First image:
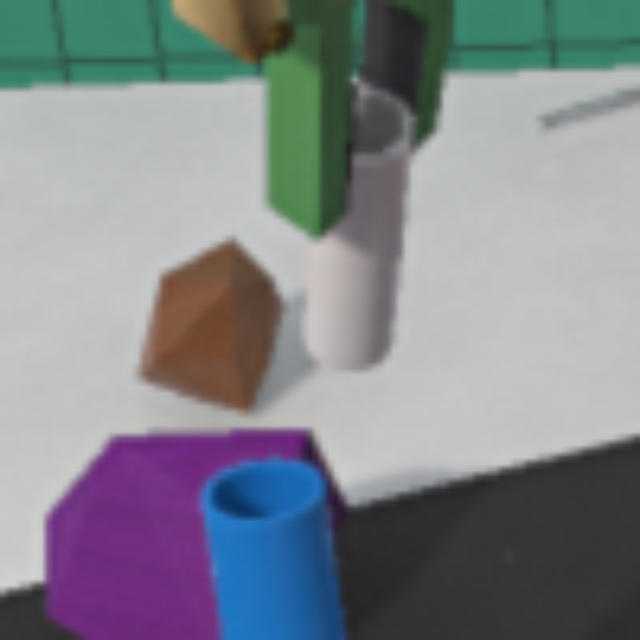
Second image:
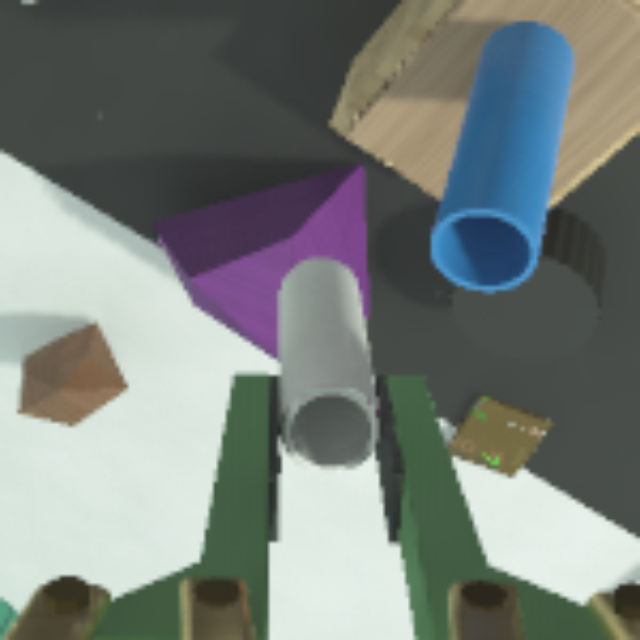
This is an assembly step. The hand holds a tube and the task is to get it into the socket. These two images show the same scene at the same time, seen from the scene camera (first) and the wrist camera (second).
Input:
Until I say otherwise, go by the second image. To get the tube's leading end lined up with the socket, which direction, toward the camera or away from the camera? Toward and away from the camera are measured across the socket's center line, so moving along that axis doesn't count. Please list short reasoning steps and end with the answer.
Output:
The second image: leading end at (319, 295), socket at (483, 251)
The first image: leading end at (348, 335), socket at (263, 490)
Let g be the gap along the axis, d the offset away from the second image's camera, and s the offset to the right in the second image
s ≈ -25.2 mm
In the second image it looks 13.0 mm out along the axis: 0.67 g + 0.74 d + 0.06 s = 13.0
In the first image it looks 16.4 mm across the axis (right is positive): -0.57 d - 0.82 s = 16.4
Solving: g = 13.4 mm, d = 7.5 mm
=> toward
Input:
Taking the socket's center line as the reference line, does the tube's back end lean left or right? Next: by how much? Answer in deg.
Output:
right, 10°
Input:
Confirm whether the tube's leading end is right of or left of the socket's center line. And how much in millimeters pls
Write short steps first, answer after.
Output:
Leading end at (319, 295), socket at (483, 251)
Gap along the axis ≈ 13.3 mm
Pushed straight in, it lands at (336, 245)
Its miss has a component of 142.8 px left
Scale that way ≈ 5.67 px/mm
Offset = 142.8 / 5.67 = 25.2 mm
=> left, 25.2 mm
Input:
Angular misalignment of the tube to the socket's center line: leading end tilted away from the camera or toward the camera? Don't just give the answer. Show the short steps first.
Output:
If it were straight, the tube would be seen about 46° from end-on
It's seen about 21° from end-on
Its back end leans 46 - 21 = 25° toward the camera, so its leading end points away from the camera
=> away
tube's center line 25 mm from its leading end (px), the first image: (356, 238)
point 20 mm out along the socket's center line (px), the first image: (246, 375)
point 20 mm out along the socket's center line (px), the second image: (465, 332)
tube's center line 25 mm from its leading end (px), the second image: (324, 352)
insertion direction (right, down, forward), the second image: [0.26, -0.75, 0.61]
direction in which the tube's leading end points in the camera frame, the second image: [0.02, -0.45, 0.89]
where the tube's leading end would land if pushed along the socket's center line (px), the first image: (357, 410)
